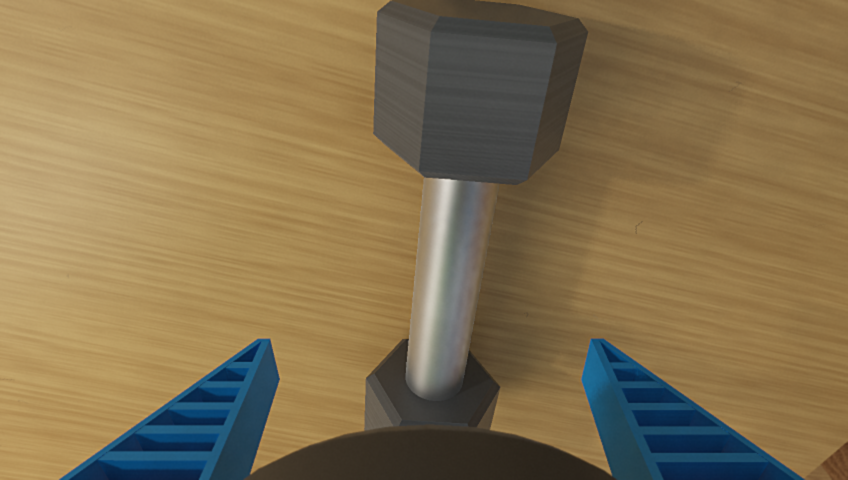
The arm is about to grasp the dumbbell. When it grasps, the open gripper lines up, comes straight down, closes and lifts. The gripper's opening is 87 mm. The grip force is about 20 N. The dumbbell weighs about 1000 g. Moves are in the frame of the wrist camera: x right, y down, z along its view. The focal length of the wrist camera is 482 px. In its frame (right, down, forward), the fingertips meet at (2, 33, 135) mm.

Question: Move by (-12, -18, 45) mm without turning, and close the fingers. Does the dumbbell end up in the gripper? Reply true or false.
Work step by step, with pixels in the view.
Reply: Open fingertips: (279, 281) and (512, 281)
Their height above the table: 20 mm
Way in: clear.
The fingers overlap it by 16 mm from their tips.
Width at the pads: 23 mm
Once gripped, the pads press on it head-on.
Weight: about 1000 g
Center of mass: (447, 281), 3 mm horizontally from the middle of where it's gripped
The pads can hold that.
Answer: true

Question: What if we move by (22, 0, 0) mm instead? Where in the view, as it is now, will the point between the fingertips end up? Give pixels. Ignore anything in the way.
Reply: (507, 359)

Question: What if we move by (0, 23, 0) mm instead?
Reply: (429, 442)

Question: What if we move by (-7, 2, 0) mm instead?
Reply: (404, 366)

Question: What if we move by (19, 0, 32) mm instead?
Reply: (483, 336)
